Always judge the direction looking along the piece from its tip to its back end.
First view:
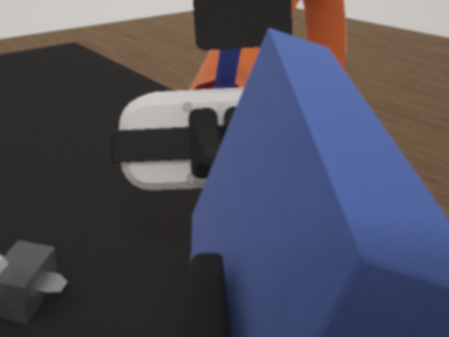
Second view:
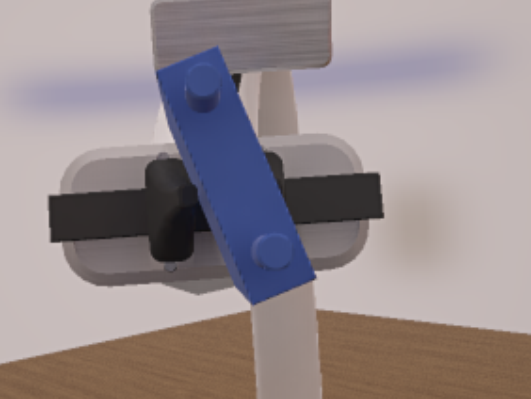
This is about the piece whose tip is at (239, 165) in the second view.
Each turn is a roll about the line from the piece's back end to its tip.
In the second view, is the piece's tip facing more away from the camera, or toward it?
toward
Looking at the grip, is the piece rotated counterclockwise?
yes
